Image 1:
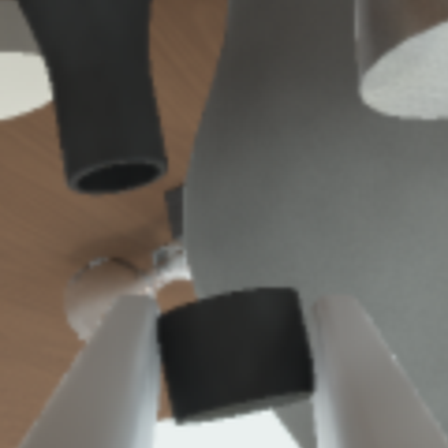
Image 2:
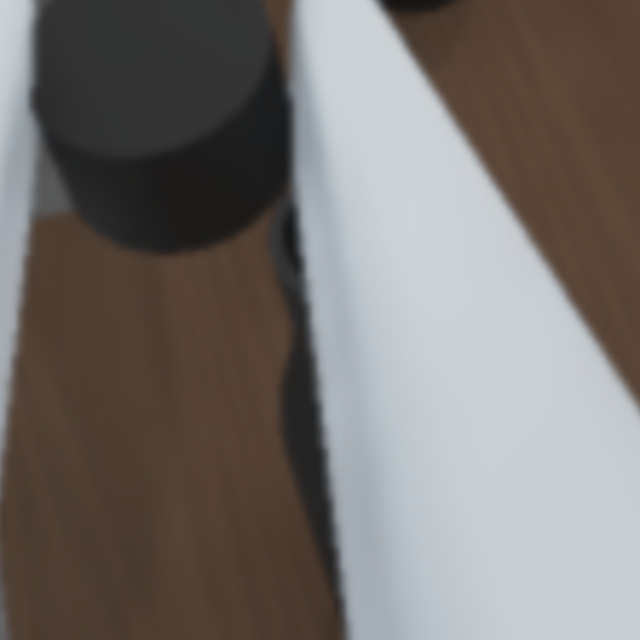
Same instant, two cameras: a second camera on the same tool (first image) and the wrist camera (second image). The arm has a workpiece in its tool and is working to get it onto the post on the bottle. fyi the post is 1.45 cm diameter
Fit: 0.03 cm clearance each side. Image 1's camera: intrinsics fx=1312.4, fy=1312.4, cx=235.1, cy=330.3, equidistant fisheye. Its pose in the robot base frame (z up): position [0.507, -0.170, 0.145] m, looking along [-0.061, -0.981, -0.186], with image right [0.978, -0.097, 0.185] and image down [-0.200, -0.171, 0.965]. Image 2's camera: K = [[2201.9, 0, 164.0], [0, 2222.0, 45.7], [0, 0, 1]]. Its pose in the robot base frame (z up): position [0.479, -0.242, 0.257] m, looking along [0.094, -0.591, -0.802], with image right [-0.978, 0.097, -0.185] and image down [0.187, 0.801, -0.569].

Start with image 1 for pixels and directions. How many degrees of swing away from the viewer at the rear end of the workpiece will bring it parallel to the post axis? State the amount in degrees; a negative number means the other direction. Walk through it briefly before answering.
If it were straight, the workpiece would be seen about 78° from end-on
It's seen about 81° from end-on
Its rear end leans 81 - 78 = 3° away from the viewer, so its leading end points toward the viewer
Answer: -3
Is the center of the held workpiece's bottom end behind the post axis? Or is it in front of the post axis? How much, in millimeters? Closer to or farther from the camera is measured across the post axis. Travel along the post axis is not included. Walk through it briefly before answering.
Image 1: leading end at (225, 306), post at (117, 178)
Image 2: leading end at (181, 153), post at (348, 230)
Let g be the gap along the axis, d the offset away from image 1's camera, and s the offset to the right in image 1
s ≈ 11.2 mm
In image 1 it looks 19.0 mm out along the axis: 0.95 g + 0.31 d - 0.01 s = 19.0
In image 2 it looks 9.0 mm out along the axis: 0.51 g + 0.85 d + 0.13 s = 9.0
Solving: g = 21.4 mm, d = -4.0 mm
Answer: In front, 4.0 mm
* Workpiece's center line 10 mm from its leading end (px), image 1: (240, 379)
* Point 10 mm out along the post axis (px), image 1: (129, 246)
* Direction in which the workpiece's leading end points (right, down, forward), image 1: [-0.21, -0.97, 0.14]
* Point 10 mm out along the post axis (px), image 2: (334, 171)
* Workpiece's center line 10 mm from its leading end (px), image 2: (155, 79)
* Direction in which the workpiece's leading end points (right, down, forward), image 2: [0.21, 0.60, 0.77]
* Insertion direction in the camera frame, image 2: [0.19, 0.57, 0.80]
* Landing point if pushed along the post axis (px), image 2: (224, 282)
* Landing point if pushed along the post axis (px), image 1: (196, 154)
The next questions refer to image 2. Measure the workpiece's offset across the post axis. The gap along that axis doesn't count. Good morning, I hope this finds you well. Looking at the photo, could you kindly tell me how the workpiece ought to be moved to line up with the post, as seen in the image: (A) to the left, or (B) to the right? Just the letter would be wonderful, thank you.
B
